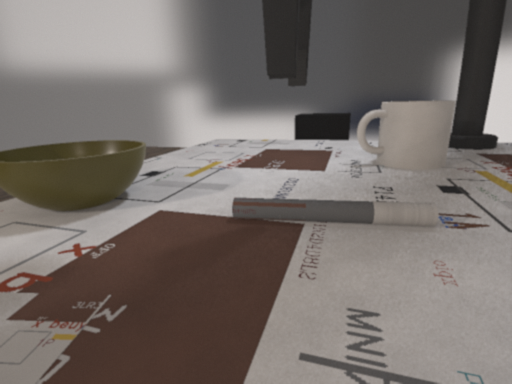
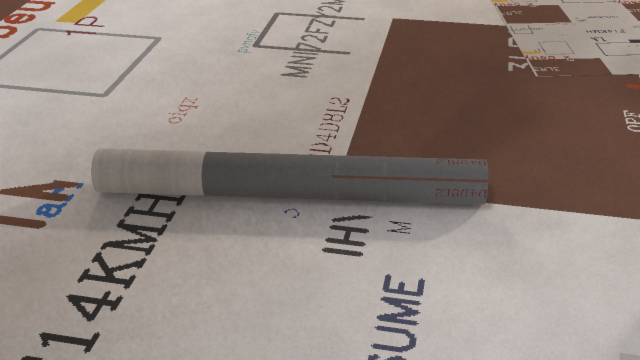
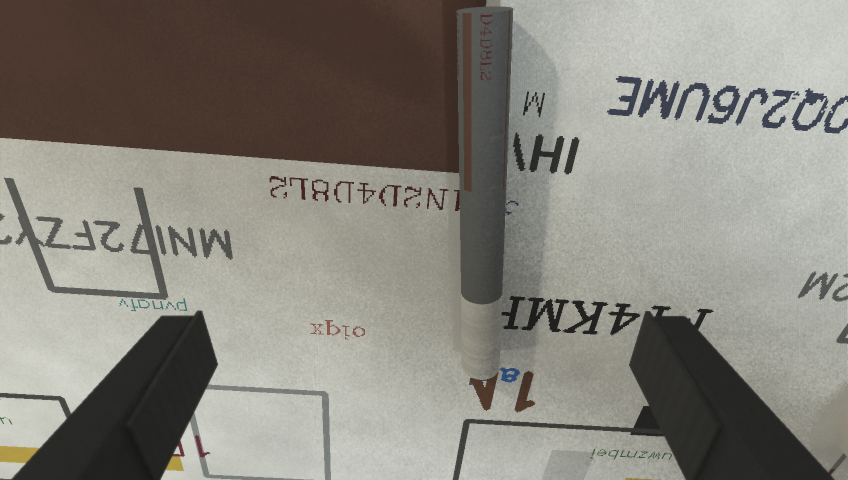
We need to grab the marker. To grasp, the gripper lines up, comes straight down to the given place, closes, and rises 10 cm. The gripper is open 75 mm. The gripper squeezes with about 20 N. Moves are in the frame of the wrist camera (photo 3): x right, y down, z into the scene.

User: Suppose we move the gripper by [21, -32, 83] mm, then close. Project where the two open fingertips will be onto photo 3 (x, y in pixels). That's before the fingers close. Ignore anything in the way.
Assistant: [376, 197] and [592, 198]

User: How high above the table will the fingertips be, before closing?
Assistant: 8 mm

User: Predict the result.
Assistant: It's held firmly, and lifts cleanly.

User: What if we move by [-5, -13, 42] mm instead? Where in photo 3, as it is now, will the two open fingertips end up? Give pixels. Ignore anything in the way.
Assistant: [262, 255] and [546, 256]
